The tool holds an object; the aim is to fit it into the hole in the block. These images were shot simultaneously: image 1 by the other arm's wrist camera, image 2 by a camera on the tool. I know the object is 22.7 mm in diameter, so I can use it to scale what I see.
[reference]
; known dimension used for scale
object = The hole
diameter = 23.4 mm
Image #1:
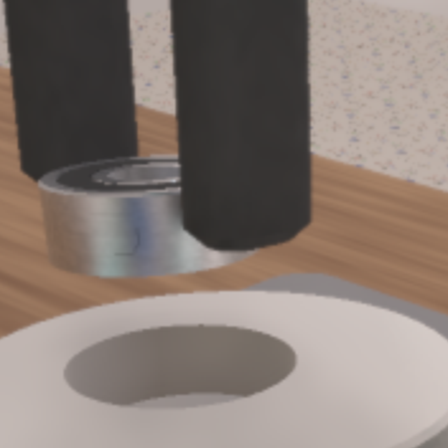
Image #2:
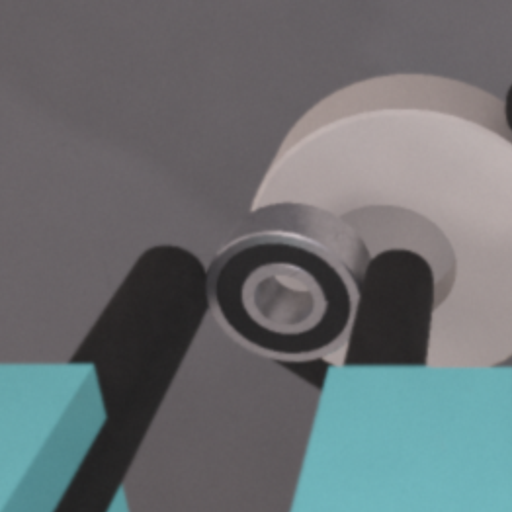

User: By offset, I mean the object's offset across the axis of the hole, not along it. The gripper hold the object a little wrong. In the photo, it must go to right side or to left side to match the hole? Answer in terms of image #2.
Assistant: Right side
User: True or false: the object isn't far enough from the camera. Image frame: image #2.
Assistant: True
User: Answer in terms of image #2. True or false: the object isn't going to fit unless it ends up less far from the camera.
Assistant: False
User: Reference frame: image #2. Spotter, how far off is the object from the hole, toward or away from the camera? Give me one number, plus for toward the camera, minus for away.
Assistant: +1.6 mm
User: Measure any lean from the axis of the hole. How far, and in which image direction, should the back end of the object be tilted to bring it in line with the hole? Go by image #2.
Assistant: 3° to the right
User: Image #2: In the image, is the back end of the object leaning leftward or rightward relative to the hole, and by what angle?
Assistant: Leftward, 3°
